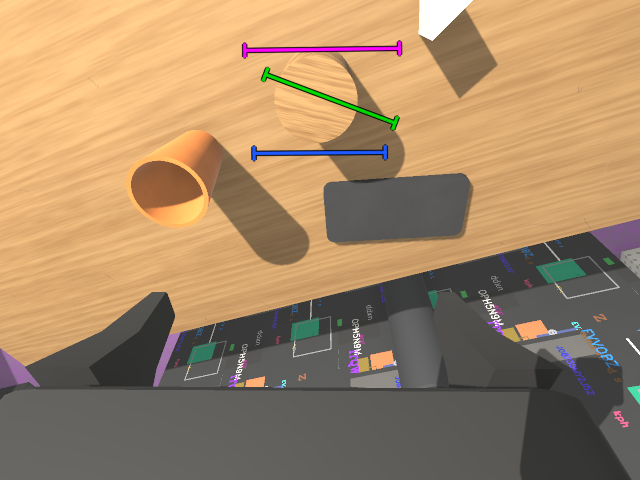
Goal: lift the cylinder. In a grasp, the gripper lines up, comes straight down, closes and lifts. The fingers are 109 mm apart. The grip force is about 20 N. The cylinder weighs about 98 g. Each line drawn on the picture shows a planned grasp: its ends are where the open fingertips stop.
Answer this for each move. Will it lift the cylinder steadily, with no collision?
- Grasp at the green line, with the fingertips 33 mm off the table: Yes
